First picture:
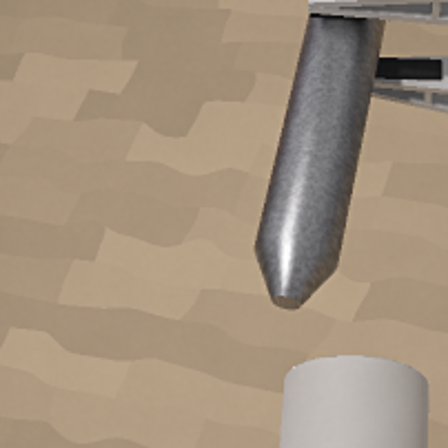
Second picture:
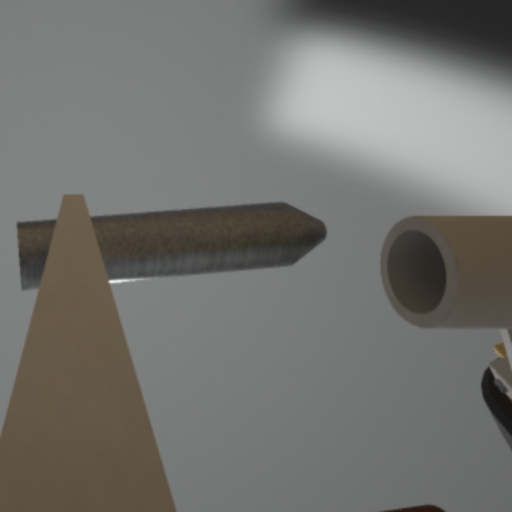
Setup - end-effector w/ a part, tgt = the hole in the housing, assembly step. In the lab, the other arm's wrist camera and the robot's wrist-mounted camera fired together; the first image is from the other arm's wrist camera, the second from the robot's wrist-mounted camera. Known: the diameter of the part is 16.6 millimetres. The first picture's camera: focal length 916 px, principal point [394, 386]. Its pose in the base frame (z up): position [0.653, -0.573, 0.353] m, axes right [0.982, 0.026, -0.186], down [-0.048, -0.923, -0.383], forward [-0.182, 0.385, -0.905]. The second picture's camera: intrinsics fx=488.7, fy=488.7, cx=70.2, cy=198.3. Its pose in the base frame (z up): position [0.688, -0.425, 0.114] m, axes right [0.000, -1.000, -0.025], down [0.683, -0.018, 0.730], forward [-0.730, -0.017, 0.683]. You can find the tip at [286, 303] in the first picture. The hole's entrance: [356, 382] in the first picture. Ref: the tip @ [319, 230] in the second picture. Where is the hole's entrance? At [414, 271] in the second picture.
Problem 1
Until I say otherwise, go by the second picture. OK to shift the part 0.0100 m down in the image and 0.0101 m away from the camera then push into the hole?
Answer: No. That move goes the wrong way. Swing the part's back end 5 degrees up in the image and 6 degrees away from the camera, pivoting on its tip. Move the part 0.0100 m down in the image and 0.0101 m towards the camera. Then guide it straight in.
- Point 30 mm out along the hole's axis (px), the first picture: [362, 239]
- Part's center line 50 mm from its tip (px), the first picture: [331, 91]
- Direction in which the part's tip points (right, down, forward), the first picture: [-0.15, 0.92, -0.35]
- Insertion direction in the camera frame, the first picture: [-0.02, 0.93, -0.36]
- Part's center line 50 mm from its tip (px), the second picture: [130, 246]
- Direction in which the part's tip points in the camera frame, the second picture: [0.99, -0.07, 0.11]
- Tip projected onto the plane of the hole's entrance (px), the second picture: [384, 230]
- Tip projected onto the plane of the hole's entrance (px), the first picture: [280, 384]
